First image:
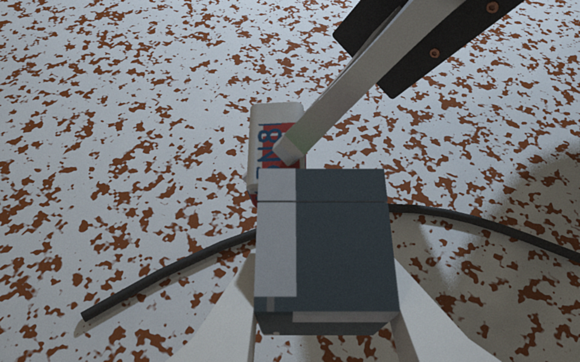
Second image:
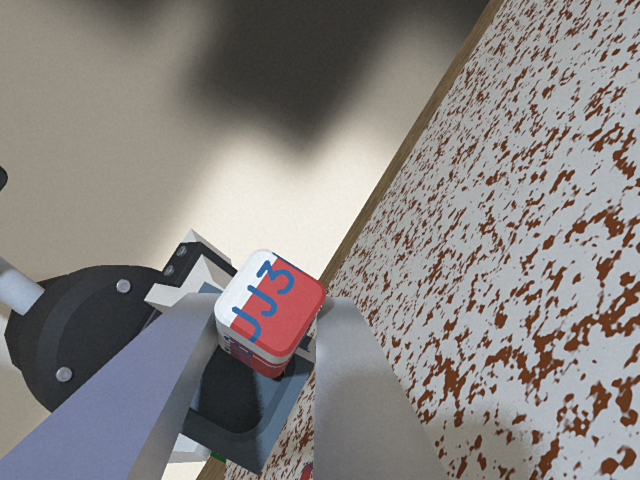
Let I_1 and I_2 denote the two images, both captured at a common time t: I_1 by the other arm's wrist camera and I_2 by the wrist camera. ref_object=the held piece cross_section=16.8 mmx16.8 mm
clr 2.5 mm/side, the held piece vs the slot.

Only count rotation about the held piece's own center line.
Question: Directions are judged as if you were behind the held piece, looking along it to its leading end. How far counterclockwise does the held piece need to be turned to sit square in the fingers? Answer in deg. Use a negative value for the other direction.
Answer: 30.0
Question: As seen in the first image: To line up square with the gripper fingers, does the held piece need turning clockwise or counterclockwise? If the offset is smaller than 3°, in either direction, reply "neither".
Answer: clockwise
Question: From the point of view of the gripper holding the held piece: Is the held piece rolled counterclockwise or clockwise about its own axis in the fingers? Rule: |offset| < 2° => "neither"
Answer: clockwise
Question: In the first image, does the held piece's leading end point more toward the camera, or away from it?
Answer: toward
